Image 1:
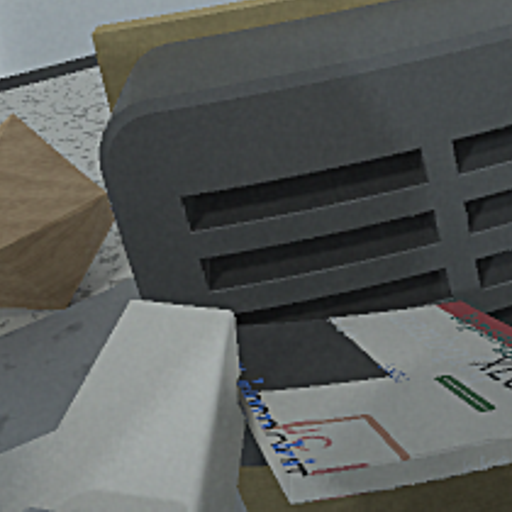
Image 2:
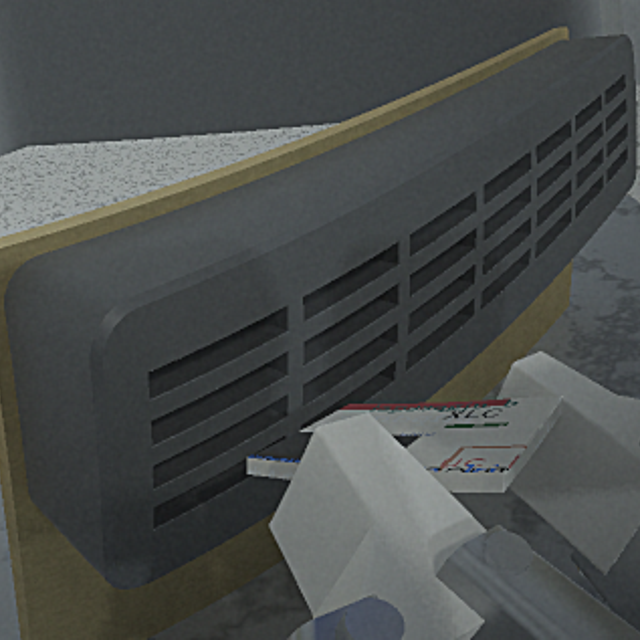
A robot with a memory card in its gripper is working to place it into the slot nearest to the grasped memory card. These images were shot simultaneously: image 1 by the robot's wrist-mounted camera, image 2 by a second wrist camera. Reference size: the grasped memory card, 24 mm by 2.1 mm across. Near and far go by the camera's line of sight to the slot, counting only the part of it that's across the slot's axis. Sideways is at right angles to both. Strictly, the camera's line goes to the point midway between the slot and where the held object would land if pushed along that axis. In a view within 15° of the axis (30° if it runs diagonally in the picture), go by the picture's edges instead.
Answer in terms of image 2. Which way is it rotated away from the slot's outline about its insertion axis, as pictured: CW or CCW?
CW

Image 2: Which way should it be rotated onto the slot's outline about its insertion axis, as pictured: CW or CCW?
CCW

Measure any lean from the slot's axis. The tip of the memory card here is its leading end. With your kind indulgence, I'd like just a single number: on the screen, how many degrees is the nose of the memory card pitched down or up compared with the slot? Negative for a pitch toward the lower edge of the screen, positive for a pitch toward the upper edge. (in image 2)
-18°
